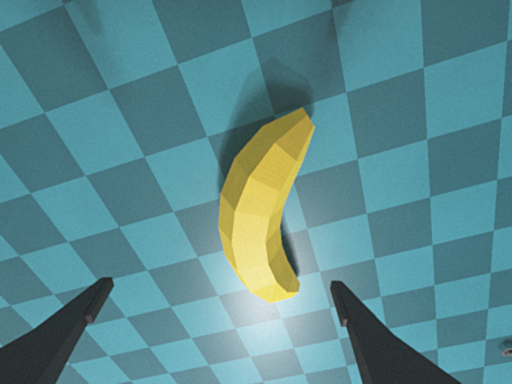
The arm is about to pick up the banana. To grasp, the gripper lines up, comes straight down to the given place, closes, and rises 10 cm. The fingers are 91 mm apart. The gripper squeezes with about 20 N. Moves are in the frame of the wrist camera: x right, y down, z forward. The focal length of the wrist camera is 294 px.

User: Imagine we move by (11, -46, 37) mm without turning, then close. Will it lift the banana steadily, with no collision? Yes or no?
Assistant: Yes

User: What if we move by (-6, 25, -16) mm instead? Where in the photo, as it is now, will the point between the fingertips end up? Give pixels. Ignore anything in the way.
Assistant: (200, 363)

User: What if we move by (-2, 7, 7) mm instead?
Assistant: (220, 294)

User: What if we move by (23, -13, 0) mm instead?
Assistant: (277, 251)

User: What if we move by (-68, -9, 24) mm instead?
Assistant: (92, 248)

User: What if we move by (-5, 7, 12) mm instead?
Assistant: (214, 290)

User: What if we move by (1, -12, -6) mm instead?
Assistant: (223, 255)
